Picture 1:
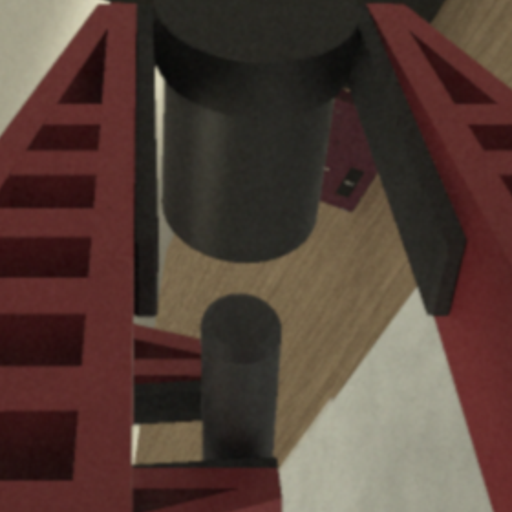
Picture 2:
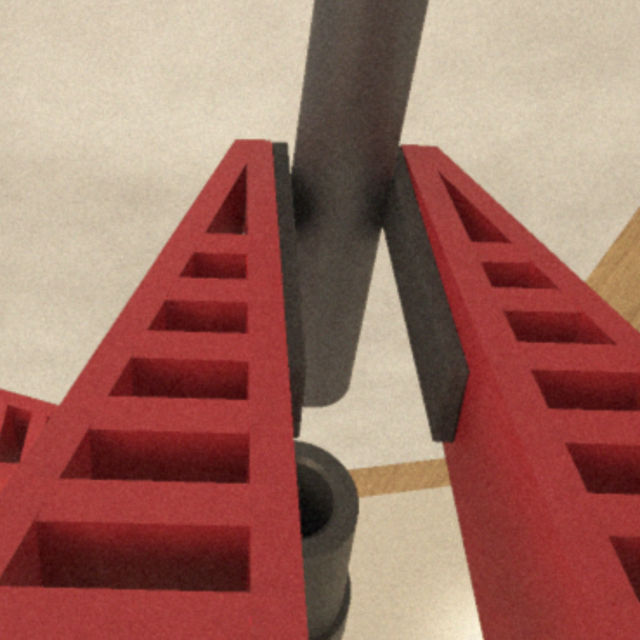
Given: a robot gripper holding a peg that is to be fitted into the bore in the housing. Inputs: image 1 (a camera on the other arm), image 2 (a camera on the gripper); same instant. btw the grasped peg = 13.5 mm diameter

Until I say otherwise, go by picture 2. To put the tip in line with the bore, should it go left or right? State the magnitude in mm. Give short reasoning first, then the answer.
Tip at (306, 381), bore at (292, 495)
Gap along the axis ≈ 27.3 mm
Pushed straight in, it lands at (294, 485)
Its miss has a component of 0.6 px right
Scale that way ≈ 5.78 px/mm
Offset = 0.6 / 5.78 = 0.1 mm
=> 0.1 mm left

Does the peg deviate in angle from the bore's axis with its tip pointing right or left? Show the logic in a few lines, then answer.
Tip at (306, 381)
50 mm back along its center line: (352, 106)
If it were straight, that would be at (336, 115)
The difference has a component of 14.9 px right
At about 7.91 px/mm, that's 14.9 / 7.91 = 1.9 mm
Its rear end leans asin(1.9 / 50) = 2° that way, so its tip points left
=> left

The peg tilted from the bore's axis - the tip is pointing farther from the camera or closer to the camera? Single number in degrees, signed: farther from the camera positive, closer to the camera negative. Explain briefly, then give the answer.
If it were straight, the peg would be seen about 40° from end-on
It's seen about 43° from end-on
Its rear end leans 43 - 40 = 3° farther from the camera, so its tip points closer to the camera
=> -3
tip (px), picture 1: (241, 321)
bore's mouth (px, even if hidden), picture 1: (239, 204)
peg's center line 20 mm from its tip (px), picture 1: (239, 390)
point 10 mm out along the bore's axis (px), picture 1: (235, 250)
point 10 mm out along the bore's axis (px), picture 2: (296, 460)
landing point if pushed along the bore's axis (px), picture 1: (252, 202)

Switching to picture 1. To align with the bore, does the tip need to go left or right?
left
